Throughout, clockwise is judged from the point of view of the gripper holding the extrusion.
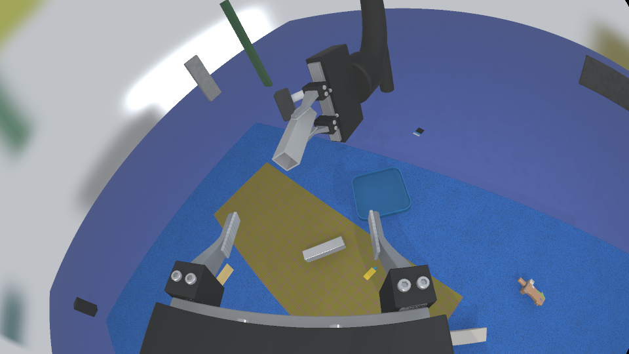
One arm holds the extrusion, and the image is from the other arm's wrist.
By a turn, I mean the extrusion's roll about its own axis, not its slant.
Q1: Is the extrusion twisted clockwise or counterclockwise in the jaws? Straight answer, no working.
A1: clockwise
